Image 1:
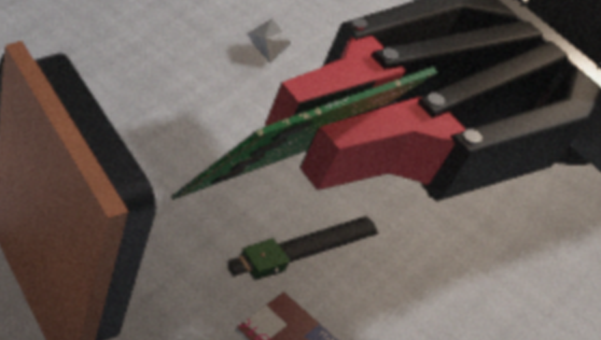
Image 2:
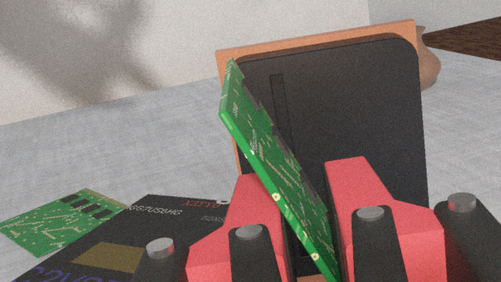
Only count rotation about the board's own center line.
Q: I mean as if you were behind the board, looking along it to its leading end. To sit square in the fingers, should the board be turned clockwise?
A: Yes
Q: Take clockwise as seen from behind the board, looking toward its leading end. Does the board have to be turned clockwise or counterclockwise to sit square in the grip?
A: Clockwise
